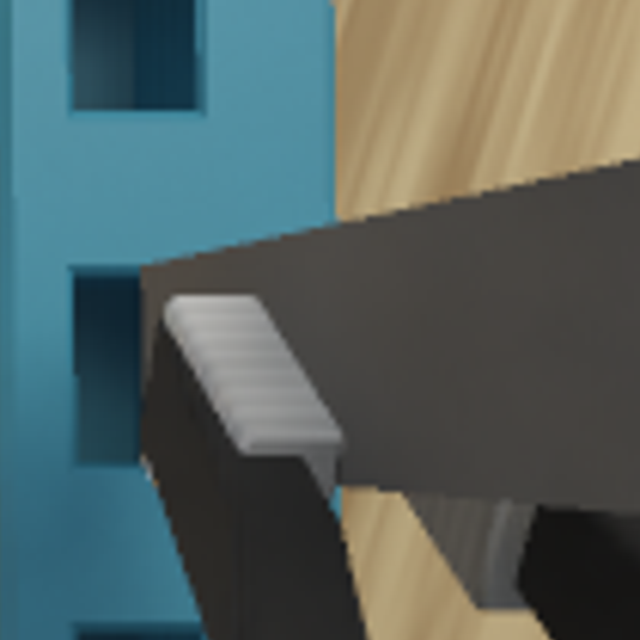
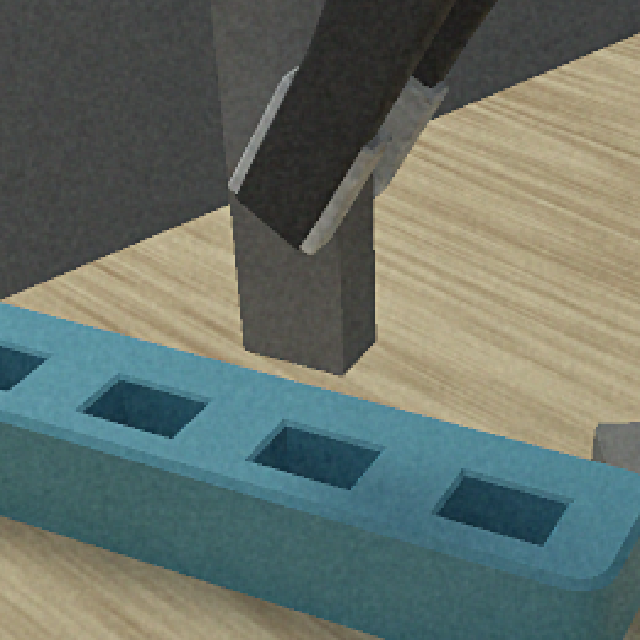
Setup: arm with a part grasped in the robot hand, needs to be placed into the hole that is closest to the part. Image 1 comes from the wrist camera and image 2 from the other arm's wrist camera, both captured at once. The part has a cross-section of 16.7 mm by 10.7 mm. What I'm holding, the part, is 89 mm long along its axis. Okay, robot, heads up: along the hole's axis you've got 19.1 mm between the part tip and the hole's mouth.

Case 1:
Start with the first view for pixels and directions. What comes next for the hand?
It's lined up and straight, so guide it straight in.
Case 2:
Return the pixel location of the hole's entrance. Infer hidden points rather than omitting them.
(139, 369)
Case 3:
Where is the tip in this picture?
(204, 367)
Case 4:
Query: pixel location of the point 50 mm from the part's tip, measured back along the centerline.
(468, 352)
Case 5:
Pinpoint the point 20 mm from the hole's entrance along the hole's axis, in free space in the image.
(210, 365)
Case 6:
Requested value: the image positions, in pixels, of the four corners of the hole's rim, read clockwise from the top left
(75, 273), (201, 273), (204, 466), (77, 466)
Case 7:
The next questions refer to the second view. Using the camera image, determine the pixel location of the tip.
(310, 349)
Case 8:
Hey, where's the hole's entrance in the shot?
(316, 453)
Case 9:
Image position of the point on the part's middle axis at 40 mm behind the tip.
(295, 78)
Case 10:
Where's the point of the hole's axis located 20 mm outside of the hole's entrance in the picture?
(310, 343)
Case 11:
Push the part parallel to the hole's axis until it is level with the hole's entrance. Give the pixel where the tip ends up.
(316, 454)
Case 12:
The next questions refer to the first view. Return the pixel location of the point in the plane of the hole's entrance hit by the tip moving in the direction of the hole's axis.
(137, 371)
